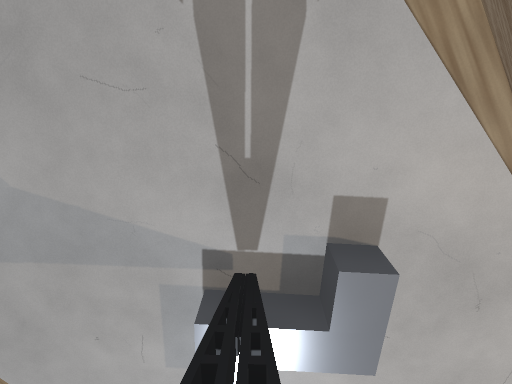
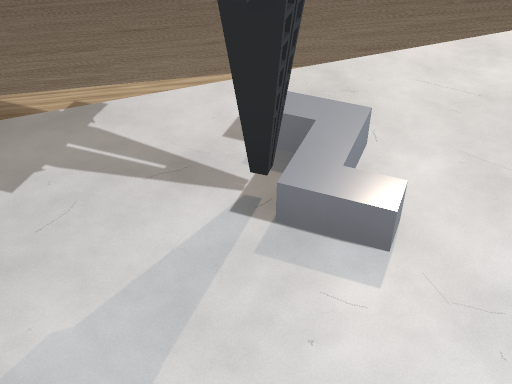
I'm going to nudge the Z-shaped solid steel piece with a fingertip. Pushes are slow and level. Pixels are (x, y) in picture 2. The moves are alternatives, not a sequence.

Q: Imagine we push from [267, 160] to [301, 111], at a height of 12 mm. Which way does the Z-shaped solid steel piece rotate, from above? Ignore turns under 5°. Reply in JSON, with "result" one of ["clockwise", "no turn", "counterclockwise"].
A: {"result": "clockwise"}

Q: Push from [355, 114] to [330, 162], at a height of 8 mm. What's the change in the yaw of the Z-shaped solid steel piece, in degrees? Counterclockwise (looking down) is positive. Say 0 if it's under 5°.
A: 0

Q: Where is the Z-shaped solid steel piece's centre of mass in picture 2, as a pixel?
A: [326, 160]

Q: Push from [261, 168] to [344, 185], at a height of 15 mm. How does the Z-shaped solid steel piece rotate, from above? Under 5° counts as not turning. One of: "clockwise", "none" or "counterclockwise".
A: counterclockwise

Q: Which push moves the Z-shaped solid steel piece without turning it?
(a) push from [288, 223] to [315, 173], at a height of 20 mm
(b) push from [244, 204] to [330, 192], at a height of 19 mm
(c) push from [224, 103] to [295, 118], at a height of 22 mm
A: (a)

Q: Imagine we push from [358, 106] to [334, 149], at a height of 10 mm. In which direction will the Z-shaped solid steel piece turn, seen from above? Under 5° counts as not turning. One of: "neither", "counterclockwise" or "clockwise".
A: neither
